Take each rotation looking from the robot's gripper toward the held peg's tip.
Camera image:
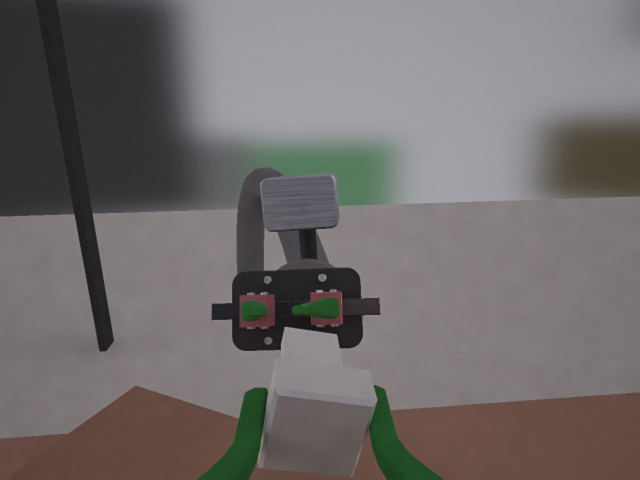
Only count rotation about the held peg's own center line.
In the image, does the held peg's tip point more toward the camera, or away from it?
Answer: Away
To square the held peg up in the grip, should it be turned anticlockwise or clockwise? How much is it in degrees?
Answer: 13 degrees anticlockwise
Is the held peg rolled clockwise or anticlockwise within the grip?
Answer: Clockwise
